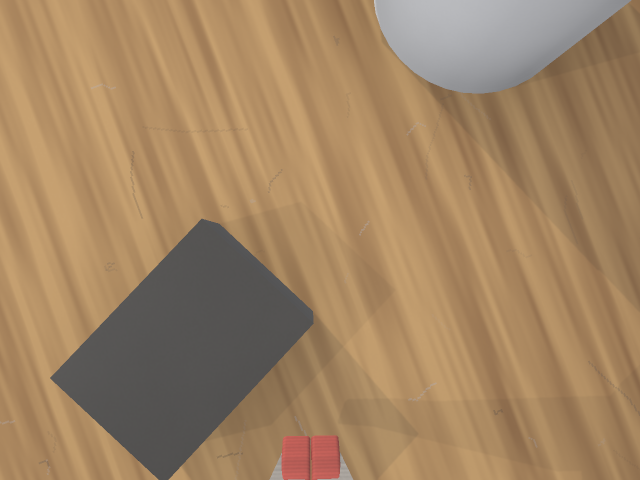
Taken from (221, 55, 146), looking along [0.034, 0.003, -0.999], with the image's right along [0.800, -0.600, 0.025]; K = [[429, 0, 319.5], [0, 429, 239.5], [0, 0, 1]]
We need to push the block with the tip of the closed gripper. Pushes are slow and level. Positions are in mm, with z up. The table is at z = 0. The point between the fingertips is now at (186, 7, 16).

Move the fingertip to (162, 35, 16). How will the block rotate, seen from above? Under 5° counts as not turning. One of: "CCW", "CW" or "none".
CW
